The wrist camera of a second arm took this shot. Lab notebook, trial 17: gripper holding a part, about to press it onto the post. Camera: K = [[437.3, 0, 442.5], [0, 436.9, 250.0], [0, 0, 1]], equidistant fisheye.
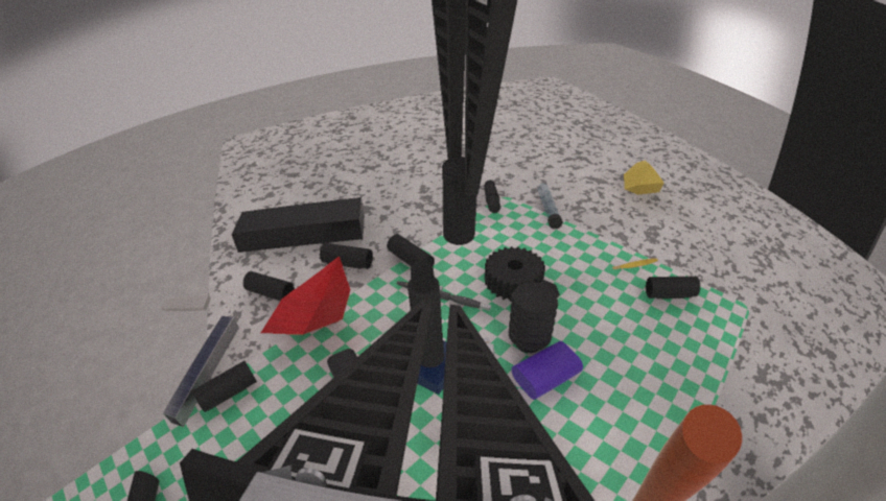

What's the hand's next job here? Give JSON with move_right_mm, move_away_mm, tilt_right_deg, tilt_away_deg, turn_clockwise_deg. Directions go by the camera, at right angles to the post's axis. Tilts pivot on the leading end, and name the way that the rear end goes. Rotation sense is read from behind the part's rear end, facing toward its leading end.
{"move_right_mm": -24.5, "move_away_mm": -12.7, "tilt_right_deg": -2, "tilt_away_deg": 7, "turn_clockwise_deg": 0}
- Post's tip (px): (420, 256)
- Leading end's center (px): (458, 234)
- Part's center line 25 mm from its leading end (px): (459, 203)
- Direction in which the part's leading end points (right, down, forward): [0.01, 0.72, 0.70]
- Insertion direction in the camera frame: [0.04, 0.79, 0.61]
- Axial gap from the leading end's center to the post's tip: 0.60 cm
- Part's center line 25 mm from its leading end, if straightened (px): (458, 200)
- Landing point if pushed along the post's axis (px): (459, 242)
